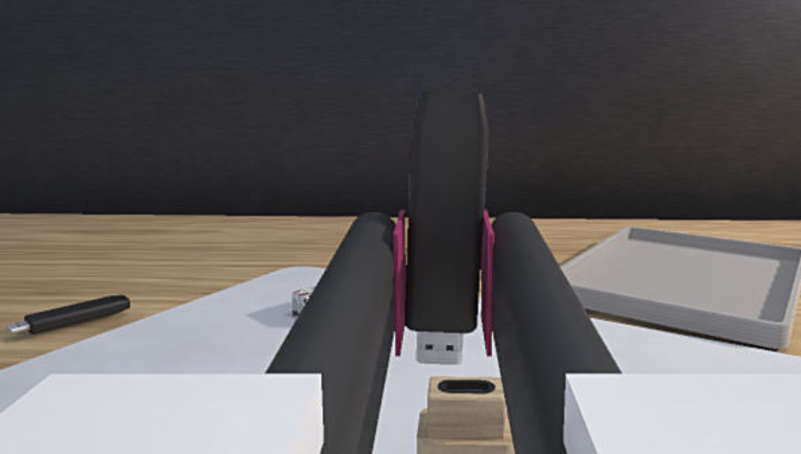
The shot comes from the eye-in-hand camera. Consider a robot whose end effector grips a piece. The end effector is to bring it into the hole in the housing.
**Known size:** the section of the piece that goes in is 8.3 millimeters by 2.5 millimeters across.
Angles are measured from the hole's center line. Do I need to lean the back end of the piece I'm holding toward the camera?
No.

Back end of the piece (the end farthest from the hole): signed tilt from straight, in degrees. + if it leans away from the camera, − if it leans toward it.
-2°

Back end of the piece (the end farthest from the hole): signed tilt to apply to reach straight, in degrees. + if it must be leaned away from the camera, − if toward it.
2°

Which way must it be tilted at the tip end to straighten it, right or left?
right

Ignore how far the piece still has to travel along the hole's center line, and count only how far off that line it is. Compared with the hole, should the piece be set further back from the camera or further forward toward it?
Further back

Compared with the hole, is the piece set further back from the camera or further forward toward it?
Further forward

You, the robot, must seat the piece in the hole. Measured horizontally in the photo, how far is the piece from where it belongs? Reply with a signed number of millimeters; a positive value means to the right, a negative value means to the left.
-5.2 mm

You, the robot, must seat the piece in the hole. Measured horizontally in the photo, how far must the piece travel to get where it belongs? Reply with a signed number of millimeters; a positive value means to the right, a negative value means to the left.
+5.2 mm
